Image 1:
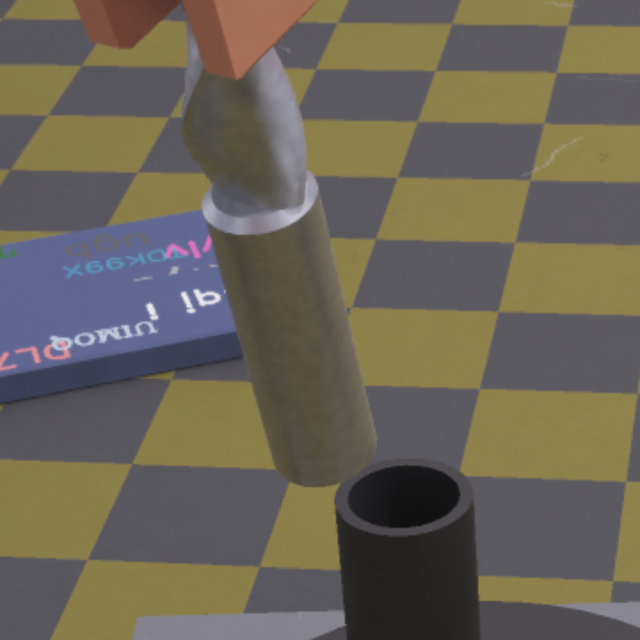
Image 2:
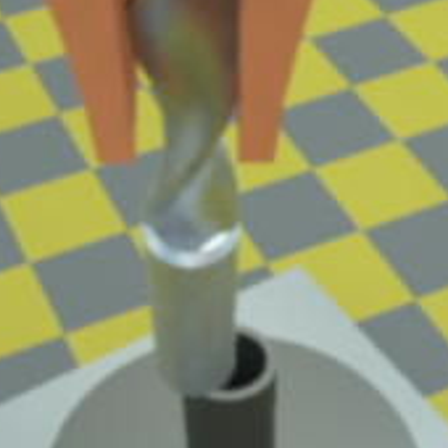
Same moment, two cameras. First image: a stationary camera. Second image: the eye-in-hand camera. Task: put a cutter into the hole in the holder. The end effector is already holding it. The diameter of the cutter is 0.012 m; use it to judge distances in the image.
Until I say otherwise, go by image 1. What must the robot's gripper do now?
Swing the cutter's back end 6.4 degrees to the right and 12.0 degrees away from the viewer, pivoting on its lower end. Move the cutter 8 mm to the right and 3 mm away from the viewer. Then guide it straight in.
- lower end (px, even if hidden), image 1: x=326, y=456
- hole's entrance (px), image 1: x=403, y=496
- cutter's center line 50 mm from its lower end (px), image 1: x=235, y=102
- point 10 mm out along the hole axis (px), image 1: x=398, y=423
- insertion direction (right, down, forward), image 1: [0.03, 0.85, 0.52]
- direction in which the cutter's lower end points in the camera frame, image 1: [0.12, 0.71, 0.69]
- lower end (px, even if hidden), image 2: x=195, y=364
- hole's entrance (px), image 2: x=227, y=360
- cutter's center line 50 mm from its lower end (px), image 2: x=188, y=162
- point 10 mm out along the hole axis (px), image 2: x=226, y=319
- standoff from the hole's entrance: 8 mm
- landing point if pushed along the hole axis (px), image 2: x=197, y=397
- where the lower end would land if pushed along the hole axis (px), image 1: x=332, y=517
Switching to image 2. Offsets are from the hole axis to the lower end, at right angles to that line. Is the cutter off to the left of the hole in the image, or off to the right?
It's off to the left.
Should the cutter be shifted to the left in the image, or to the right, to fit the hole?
It should be shifted to the right.
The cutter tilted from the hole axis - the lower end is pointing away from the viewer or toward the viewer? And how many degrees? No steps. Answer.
away, 13.5 degrees
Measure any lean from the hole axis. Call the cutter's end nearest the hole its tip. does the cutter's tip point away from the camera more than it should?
yes
